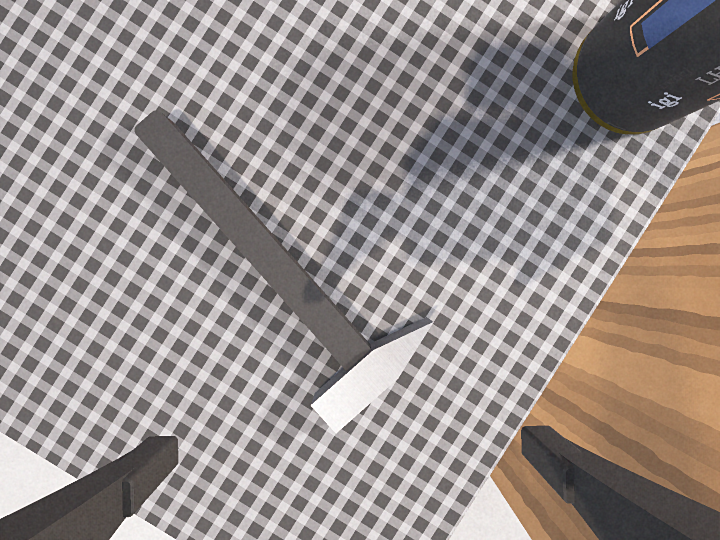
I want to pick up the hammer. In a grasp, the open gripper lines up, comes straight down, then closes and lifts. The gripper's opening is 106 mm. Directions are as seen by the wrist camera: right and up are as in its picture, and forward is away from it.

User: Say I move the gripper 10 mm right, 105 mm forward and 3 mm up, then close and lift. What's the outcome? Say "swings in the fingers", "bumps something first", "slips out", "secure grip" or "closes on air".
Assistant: secure grip
